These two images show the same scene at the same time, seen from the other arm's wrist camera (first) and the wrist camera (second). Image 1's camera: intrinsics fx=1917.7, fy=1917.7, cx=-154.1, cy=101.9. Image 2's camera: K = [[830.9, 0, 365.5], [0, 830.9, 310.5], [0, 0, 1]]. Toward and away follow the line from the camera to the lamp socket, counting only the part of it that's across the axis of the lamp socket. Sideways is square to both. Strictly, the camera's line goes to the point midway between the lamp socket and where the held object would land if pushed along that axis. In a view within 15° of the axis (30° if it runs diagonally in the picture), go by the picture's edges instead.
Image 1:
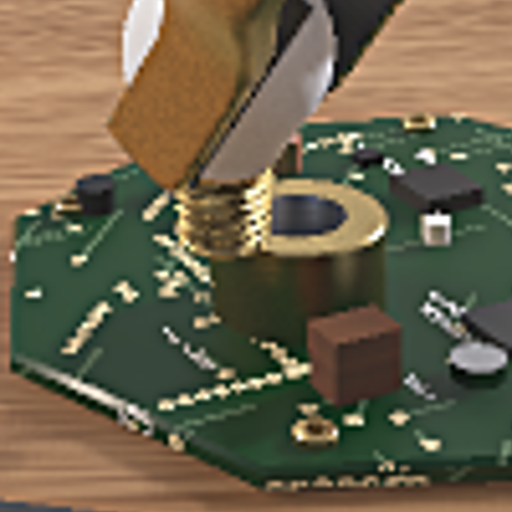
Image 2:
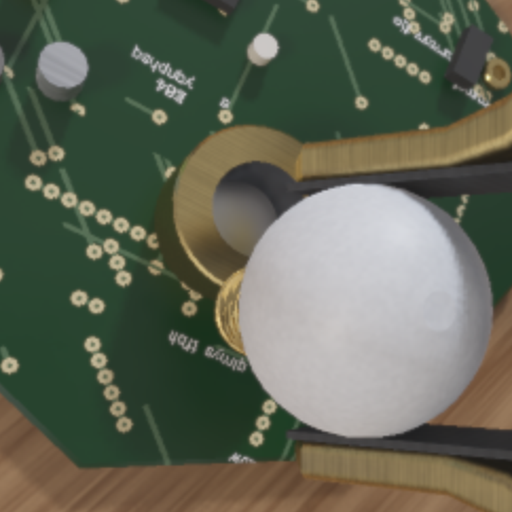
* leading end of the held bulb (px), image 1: [223, 236]
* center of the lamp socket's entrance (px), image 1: [296, 215]
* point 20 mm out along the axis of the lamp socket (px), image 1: [294, 74]
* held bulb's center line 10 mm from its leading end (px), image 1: [225, 169]
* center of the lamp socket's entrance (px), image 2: [260, 209]
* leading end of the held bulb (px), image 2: [256, 310]
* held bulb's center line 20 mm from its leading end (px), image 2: [332, 310]
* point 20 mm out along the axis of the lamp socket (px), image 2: [315, 177]
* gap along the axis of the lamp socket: 2.0 mm
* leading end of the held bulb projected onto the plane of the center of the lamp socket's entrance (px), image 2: [252, 312]
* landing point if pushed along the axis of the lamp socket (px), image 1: [224, 250]

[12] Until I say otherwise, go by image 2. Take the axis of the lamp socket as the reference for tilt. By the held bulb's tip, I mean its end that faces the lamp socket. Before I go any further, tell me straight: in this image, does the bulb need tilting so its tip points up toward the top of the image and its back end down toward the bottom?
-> No

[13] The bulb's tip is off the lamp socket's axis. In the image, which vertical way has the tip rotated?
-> Up

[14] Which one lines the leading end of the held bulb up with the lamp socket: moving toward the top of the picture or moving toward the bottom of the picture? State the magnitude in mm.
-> 12.0 mm up

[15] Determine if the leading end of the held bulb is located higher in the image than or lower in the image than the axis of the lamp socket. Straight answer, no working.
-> lower

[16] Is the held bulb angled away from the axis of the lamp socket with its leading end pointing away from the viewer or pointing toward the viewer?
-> toward

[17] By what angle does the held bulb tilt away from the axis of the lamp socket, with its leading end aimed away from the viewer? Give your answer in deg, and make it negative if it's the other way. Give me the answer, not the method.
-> -4

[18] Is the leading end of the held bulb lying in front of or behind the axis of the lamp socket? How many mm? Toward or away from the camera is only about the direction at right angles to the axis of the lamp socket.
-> 6.6 mm in front

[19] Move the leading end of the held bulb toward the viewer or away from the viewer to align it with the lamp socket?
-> away
